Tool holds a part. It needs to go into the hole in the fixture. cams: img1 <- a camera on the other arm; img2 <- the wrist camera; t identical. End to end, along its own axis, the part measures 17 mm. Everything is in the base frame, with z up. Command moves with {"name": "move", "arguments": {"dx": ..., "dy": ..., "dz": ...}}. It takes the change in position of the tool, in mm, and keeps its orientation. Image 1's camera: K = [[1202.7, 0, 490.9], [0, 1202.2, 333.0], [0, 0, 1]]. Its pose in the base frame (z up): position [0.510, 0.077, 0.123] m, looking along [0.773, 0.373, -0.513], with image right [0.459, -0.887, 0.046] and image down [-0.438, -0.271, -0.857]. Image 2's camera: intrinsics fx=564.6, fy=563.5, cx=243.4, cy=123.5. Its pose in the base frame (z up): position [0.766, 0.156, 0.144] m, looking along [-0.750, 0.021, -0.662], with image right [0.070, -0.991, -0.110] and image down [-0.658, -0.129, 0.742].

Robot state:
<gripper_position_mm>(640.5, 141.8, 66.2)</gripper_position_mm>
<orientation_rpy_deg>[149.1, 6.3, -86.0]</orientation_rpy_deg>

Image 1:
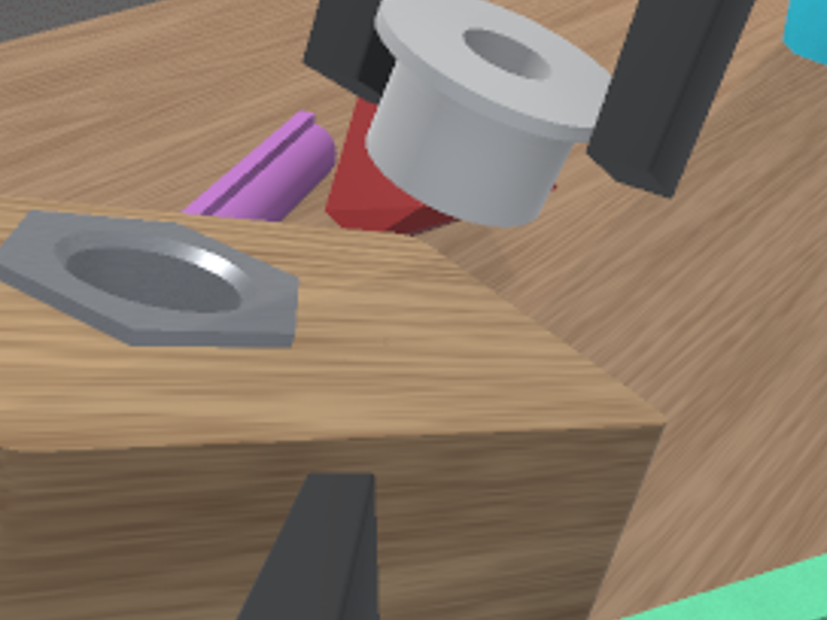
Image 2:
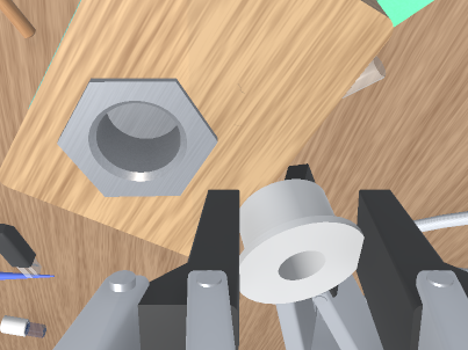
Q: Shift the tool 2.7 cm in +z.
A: {"name": "move", "arguments": {"dx": 0.0, "dy": 0.0, "dz": 27.0}}

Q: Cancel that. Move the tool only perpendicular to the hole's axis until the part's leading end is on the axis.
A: {"name": "move", "arguments": {"dx": 0.2, "dy": 40.4, "dz": 6.2}}
